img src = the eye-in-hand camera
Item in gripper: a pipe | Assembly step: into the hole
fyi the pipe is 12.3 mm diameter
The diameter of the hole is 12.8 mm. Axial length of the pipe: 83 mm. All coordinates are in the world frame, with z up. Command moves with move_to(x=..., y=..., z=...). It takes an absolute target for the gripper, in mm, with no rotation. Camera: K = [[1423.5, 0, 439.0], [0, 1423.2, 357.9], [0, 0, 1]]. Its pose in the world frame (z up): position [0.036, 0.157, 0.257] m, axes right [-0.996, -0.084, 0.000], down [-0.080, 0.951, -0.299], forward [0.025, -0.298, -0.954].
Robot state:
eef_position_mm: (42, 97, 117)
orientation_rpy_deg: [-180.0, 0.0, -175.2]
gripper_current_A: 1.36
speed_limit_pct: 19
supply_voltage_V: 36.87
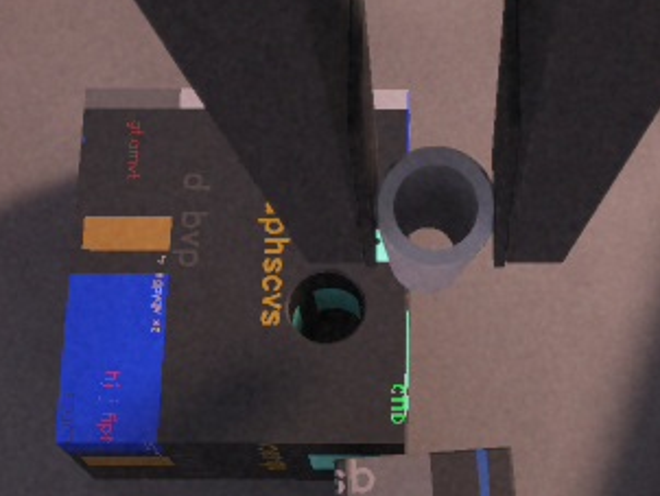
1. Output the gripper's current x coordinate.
42 mm
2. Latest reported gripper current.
1.36 A
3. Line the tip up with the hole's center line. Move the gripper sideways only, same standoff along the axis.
move_to(x=59, y=100, z=117)
